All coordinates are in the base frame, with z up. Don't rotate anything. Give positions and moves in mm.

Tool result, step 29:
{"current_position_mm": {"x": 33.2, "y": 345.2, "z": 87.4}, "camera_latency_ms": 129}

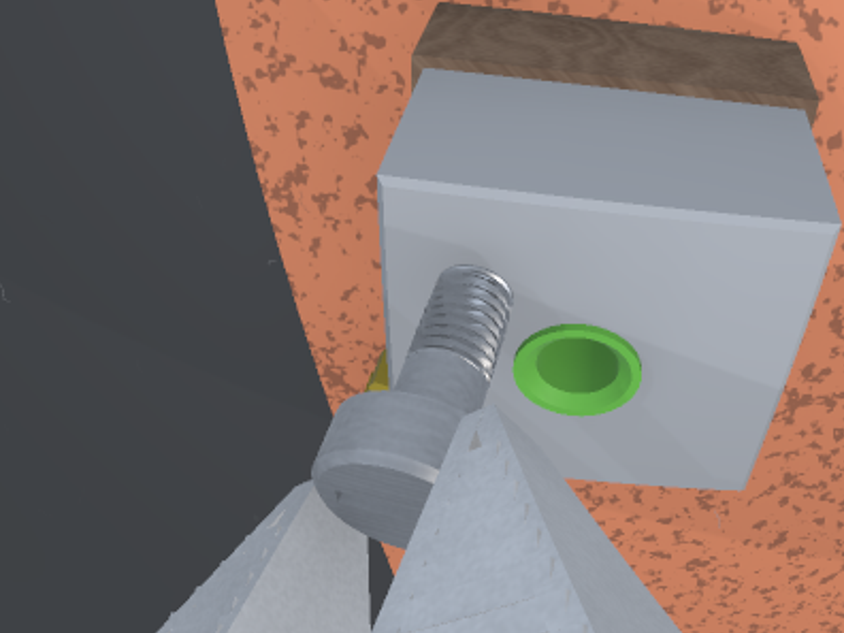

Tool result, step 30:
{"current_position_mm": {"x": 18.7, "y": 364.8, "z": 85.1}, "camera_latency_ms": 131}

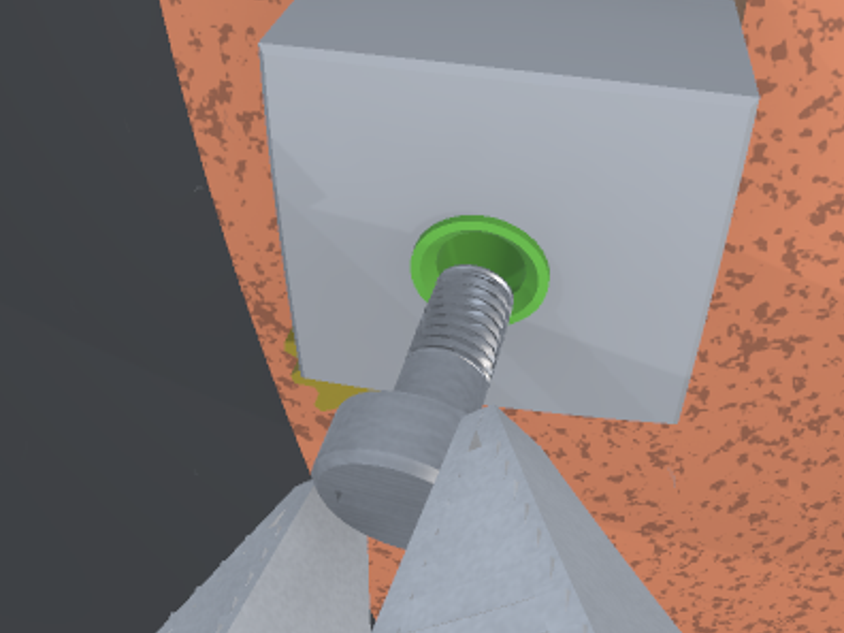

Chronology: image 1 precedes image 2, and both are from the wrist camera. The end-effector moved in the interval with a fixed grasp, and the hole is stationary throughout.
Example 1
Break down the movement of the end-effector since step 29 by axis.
{"x": -14.5, "y": 19.6, "z": -2.3}
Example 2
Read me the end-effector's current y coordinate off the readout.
364.8
